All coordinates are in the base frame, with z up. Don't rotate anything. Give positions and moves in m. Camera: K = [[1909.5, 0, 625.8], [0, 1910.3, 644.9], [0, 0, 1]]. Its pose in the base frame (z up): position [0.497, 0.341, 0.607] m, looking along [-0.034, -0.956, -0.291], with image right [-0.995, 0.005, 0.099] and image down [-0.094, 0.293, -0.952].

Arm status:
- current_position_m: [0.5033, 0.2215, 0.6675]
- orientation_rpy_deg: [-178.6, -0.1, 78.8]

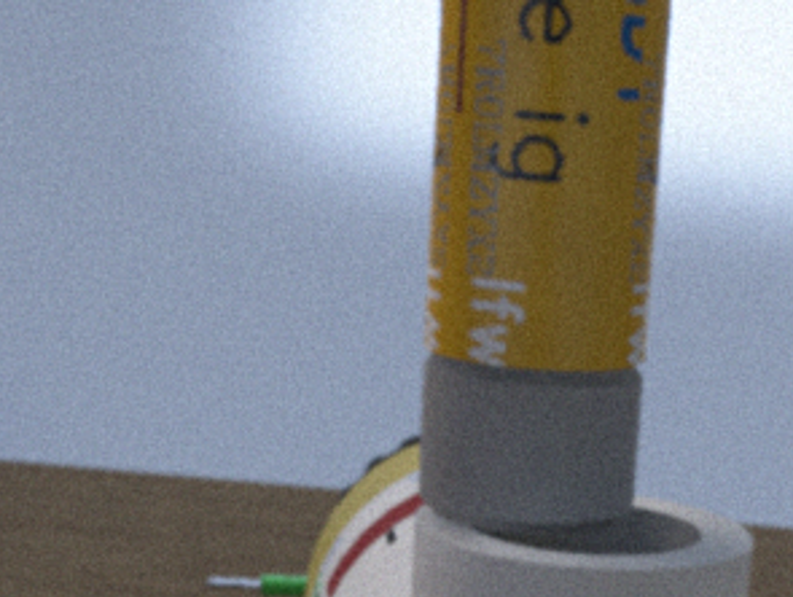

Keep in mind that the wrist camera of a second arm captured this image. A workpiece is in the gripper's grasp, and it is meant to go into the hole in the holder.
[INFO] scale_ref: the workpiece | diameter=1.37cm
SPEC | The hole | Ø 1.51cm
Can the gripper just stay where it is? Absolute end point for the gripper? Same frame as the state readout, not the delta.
[0.5033, 0.2215, 0.6675]
